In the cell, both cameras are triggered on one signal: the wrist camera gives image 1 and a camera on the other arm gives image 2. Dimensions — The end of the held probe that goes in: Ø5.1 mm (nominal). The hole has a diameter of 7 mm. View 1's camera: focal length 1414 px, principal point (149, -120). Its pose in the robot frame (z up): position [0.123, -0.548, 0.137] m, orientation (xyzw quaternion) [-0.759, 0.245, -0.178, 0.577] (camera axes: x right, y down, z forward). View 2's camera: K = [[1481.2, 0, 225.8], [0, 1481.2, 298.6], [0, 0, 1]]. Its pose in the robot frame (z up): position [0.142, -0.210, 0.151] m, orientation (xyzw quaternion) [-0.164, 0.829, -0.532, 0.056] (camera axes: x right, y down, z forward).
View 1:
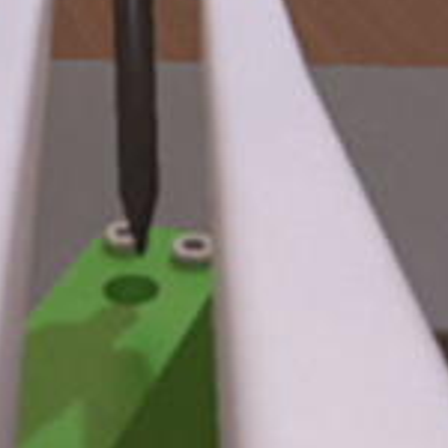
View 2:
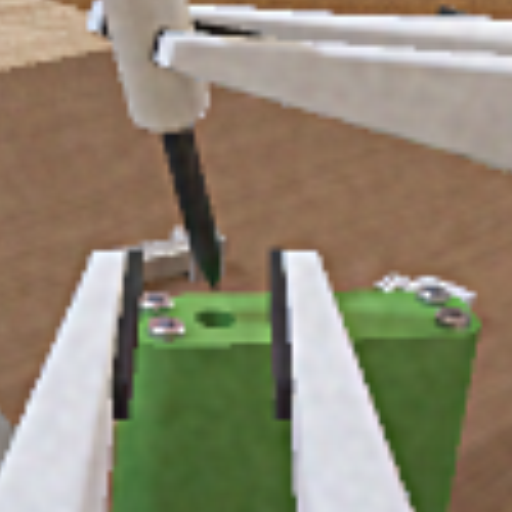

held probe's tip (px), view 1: (140, 256)
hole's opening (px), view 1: (131, 289)
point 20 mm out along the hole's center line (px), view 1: (128, 140)
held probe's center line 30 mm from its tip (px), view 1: (133, 7)
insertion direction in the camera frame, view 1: [0.01, 0.96, 0.27]
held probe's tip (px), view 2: (215, 289)
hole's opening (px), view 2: (215, 319)
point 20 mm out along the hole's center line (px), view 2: (225, 208)
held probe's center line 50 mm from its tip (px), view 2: (149, 23)
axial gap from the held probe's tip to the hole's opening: 4.8 mm
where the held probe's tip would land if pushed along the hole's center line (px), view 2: (213, 315)
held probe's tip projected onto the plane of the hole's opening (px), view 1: (141, 291)
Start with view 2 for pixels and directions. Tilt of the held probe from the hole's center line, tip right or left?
right
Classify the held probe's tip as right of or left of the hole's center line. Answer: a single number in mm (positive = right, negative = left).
-0.4
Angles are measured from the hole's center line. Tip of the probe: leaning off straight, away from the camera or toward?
Away
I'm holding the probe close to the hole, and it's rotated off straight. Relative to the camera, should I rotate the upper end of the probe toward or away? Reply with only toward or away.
away
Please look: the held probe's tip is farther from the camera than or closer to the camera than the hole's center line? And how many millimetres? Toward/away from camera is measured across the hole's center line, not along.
farther, 1.2 mm
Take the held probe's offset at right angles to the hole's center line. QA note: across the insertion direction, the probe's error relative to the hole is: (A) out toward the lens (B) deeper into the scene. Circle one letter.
B
